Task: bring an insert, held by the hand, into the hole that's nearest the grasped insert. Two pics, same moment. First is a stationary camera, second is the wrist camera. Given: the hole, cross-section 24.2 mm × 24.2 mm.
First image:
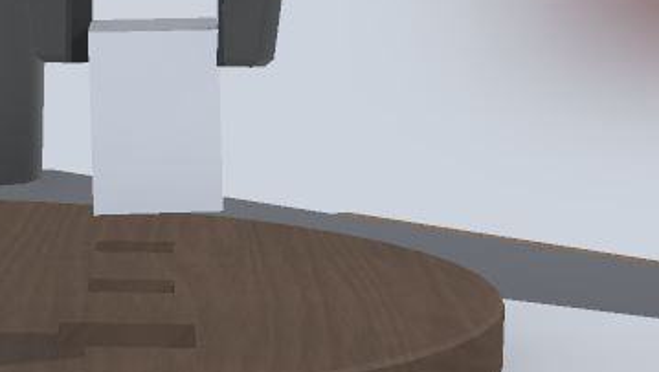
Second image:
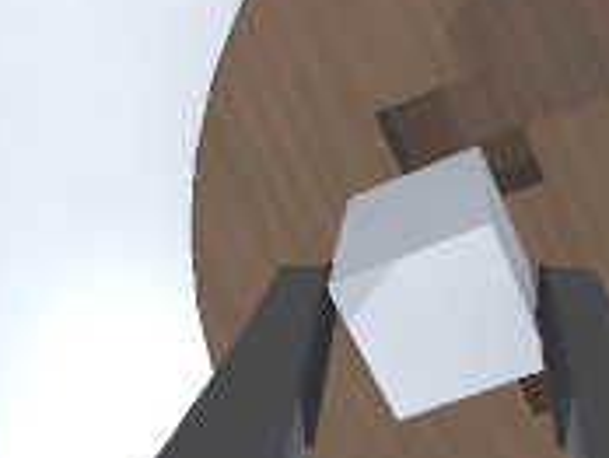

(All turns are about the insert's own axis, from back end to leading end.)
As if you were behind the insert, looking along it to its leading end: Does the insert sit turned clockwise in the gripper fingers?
No
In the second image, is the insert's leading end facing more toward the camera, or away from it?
Away
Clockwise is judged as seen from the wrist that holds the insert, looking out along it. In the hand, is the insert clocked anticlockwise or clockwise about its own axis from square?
Anticlockwise
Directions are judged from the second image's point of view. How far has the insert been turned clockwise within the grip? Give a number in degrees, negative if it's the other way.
-23
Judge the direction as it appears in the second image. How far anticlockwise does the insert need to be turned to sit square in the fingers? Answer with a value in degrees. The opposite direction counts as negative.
-23
